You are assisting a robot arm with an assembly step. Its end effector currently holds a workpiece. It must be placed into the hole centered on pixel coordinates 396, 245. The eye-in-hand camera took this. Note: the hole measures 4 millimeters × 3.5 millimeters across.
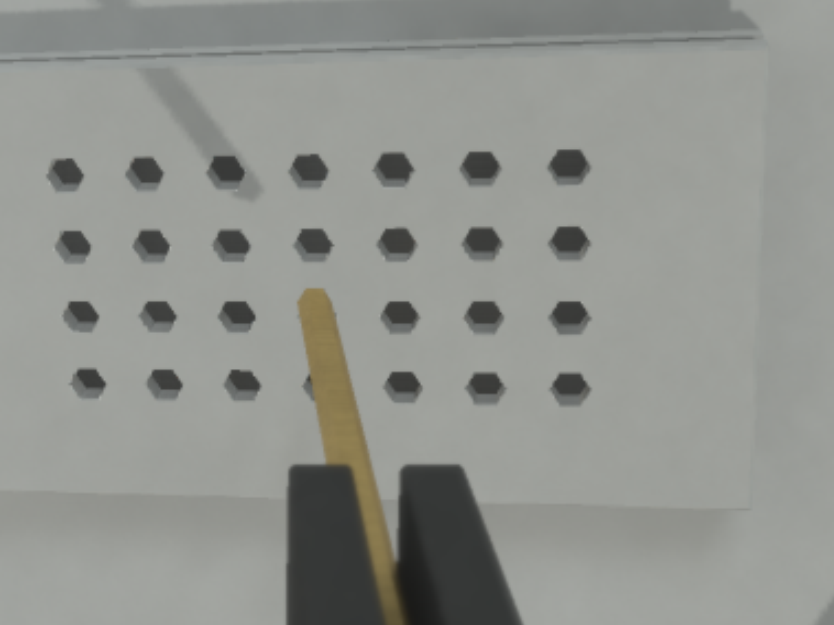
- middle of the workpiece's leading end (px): (314, 301)
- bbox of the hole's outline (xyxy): [377, 228, 415, 261]
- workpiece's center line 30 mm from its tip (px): (339, 421)
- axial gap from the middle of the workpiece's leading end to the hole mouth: 10.9 mm
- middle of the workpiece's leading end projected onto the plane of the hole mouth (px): (328, 260)
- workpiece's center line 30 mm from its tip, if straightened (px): (263, 450)

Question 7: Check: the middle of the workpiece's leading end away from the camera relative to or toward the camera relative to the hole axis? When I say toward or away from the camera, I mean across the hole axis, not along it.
away

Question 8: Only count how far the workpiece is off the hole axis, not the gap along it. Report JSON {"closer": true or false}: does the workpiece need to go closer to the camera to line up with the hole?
{"closer": true}

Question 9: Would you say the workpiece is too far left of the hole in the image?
Yes

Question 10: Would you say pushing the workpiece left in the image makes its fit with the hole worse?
Yes

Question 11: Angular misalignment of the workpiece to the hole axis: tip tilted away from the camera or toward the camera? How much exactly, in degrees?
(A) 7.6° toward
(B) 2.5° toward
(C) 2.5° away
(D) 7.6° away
D

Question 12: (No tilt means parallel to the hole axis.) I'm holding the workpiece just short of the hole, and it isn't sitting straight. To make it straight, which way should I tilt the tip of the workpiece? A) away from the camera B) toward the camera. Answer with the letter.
B

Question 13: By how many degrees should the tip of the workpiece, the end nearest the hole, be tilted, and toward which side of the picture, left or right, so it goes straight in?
9.6° to the right

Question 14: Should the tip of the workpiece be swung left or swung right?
It should be swung right.
